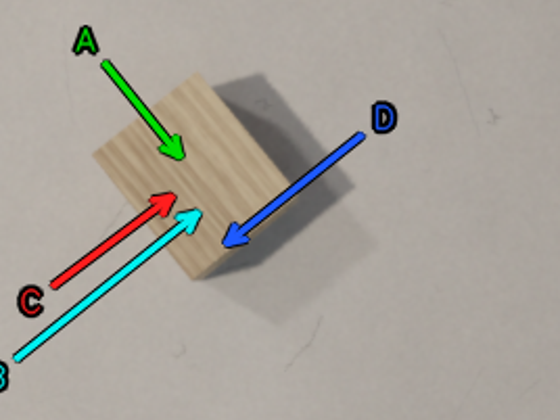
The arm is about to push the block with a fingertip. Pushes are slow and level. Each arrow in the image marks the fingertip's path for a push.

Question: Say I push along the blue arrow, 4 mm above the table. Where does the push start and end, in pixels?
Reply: From (361, 135) to (227, 243)

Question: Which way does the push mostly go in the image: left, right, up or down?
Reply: left

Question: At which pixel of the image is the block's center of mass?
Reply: (198, 179)

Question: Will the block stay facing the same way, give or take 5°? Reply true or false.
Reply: false
